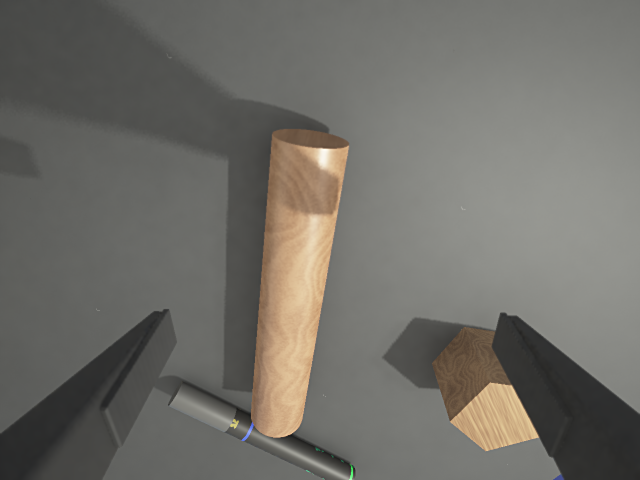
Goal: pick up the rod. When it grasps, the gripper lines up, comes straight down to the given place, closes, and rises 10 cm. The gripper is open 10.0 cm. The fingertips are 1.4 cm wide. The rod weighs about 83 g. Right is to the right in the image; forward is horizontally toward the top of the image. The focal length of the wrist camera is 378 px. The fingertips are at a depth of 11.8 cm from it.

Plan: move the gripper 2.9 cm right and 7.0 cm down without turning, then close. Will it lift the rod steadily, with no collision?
No

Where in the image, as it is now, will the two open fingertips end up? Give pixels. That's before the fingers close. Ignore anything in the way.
(288, 230) and (500, 231)

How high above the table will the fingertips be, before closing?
1.3 cm
